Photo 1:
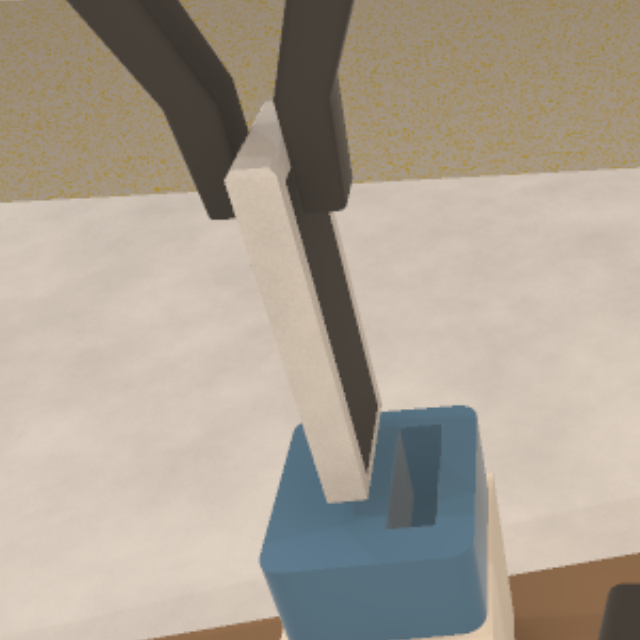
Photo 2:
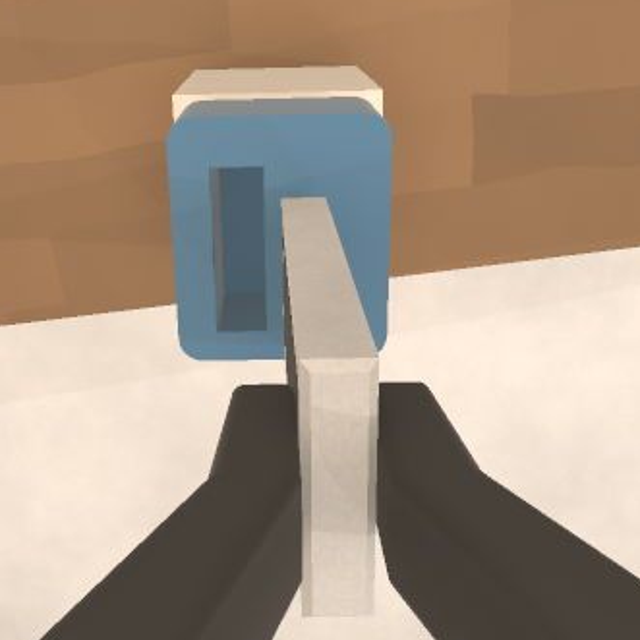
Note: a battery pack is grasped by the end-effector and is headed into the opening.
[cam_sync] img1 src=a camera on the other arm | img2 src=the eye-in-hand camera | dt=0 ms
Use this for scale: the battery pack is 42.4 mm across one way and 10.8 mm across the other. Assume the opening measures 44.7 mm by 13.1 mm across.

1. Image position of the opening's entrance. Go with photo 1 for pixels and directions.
[415, 472]
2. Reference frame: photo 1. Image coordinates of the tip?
[357, 454]
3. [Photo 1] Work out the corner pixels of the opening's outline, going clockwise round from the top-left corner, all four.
[399, 426], [441, 422], [434, 524], [385, 528]
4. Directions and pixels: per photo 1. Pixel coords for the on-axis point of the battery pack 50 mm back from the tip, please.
[316, 306]
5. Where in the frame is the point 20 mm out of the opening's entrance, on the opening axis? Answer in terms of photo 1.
[404, 417]
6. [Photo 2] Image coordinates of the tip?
[303, 277]
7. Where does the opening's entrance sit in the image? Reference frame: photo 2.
[239, 252]
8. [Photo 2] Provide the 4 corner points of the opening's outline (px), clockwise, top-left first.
[210, 168], [262, 167], [266, 331], [218, 332]
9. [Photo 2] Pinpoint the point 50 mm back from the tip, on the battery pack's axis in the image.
[317, 360]
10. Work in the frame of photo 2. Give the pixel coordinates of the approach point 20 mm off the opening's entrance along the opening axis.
[236, 279]
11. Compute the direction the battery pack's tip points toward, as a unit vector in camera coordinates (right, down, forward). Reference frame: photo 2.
[0.01, -0.30, 0.96]
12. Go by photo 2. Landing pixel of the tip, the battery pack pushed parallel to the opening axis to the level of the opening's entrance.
[303, 271]
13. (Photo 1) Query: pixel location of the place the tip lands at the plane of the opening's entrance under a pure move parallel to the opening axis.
[360, 464]
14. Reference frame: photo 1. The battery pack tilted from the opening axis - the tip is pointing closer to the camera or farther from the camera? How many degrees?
farther, 1°
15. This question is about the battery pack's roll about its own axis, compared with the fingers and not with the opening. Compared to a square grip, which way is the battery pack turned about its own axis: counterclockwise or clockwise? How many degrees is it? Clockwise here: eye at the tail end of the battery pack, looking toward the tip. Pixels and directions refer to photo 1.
0°
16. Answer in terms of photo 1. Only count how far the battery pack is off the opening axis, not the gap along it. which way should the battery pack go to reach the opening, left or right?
right
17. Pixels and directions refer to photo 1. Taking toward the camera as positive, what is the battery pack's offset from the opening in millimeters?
-9.2 mm
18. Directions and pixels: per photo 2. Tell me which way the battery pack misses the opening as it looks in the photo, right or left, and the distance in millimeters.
Right, 16.6 millimeters
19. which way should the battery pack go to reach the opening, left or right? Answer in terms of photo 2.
left
